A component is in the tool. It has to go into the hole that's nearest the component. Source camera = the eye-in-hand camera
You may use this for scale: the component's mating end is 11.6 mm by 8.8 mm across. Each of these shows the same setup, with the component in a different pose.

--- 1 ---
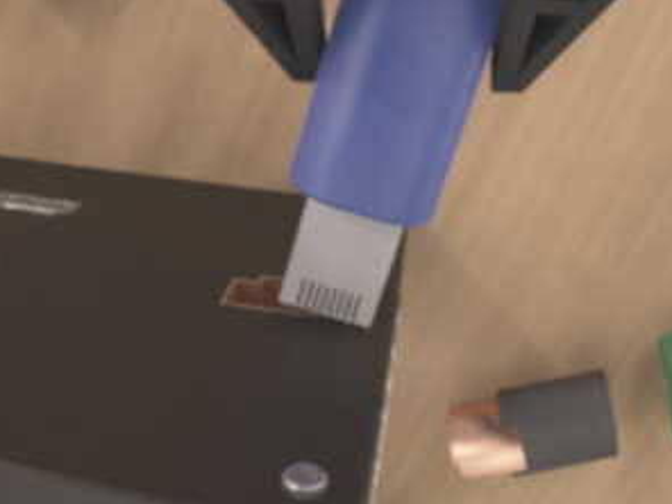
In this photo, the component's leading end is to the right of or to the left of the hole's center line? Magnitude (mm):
Right, 7 mm
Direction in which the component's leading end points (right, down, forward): [-0.30, 0.91, 0.29]
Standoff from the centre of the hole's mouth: 1 mm

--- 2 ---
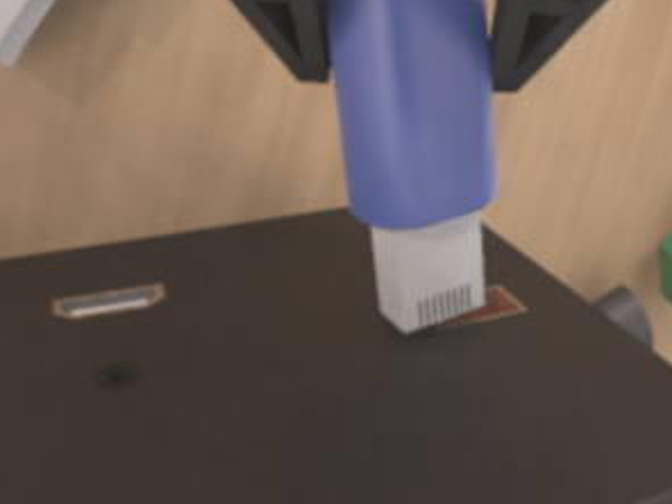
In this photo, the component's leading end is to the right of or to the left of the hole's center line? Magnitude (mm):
Left, 5 mm
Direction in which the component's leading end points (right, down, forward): [0.09, 0.93, 0.35]
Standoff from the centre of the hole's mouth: 1 mm
